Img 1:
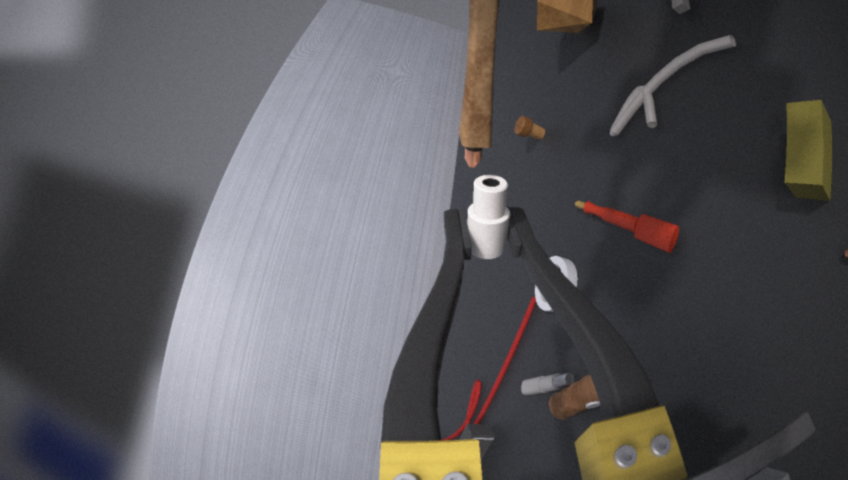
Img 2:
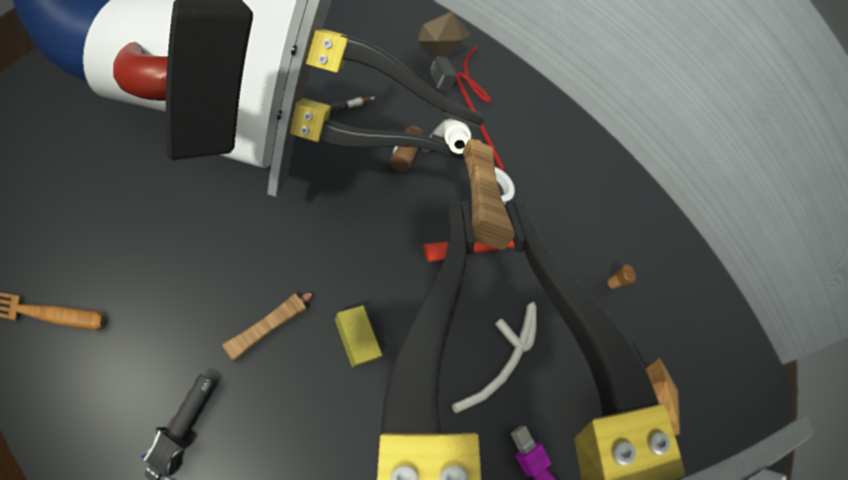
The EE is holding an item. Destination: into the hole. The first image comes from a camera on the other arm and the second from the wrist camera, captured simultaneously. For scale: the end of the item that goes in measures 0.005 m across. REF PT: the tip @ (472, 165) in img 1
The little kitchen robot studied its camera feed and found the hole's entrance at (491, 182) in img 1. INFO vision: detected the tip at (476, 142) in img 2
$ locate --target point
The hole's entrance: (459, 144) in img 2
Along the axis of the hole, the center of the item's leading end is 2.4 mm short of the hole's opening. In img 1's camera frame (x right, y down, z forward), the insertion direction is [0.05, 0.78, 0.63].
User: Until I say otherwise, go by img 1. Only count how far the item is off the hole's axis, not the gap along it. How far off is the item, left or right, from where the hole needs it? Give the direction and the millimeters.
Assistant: 6 mm left
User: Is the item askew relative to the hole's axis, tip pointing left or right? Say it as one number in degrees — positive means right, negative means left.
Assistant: -3
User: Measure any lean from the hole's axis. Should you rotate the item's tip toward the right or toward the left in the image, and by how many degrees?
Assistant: Toward the right, 3°
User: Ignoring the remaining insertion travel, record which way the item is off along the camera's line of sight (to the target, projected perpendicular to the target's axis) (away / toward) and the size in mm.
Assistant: Away, 5 mm
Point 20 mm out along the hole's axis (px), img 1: (494, 116)
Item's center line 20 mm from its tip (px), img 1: (477, 101)
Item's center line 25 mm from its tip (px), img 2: (481, 168)
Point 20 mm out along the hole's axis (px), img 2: (463, 162)
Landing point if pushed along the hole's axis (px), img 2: (475, 140)
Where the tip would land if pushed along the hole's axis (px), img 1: (472, 172)
